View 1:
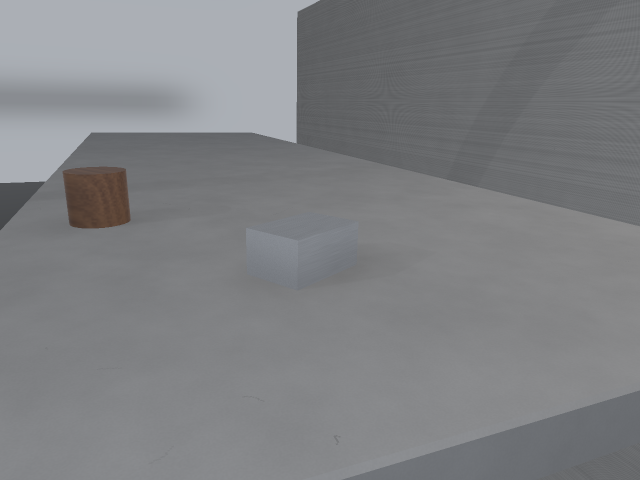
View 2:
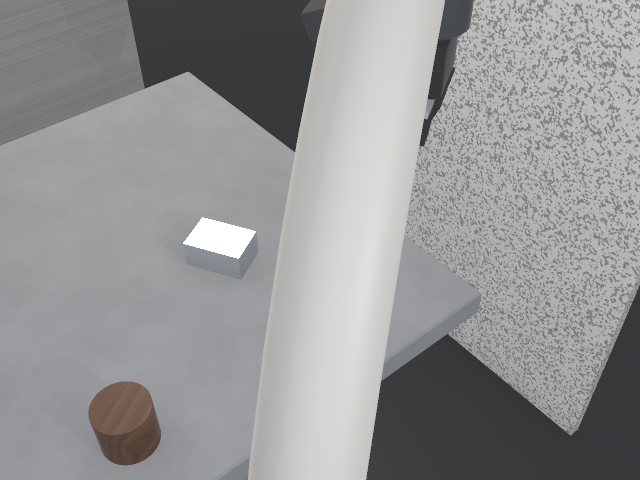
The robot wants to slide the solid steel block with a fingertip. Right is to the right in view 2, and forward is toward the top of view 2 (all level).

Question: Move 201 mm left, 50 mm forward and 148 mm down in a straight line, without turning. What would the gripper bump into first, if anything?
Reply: The solid steel block
